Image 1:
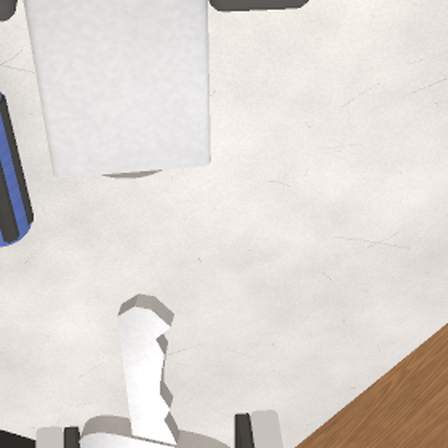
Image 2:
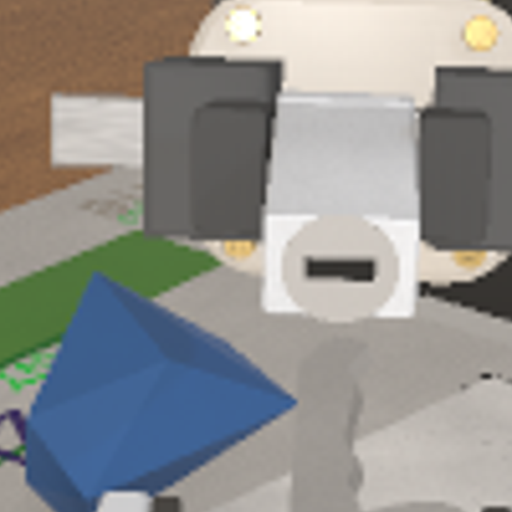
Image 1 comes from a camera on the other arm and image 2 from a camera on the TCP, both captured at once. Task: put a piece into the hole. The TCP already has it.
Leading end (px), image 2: [337, 347]
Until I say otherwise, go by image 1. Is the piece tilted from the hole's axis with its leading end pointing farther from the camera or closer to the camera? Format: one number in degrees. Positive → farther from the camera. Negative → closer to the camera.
0
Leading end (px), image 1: [144, 301]
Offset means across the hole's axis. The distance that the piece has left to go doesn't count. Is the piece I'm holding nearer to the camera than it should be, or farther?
It's nearer than it should be.
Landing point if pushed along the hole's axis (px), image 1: [131, 160]
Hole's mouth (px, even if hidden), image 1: [129, 135]
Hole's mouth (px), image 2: [340, 269]
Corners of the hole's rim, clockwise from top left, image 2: [305, 256], [375, 259], [374, 281], [304, 278]
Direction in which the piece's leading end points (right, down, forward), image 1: [-0.08, -0.70, -0.71]
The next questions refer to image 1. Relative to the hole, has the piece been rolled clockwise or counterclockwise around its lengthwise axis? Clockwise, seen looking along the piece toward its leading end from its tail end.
Counterclockwise
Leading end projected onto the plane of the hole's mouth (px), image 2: [341, 237]
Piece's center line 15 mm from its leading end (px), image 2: [335, 426]
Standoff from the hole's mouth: 25.7 mm
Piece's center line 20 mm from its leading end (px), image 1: [153, 387]
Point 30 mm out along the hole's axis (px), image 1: [144, 297]
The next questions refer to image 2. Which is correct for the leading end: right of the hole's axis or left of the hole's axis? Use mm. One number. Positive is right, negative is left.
0.0
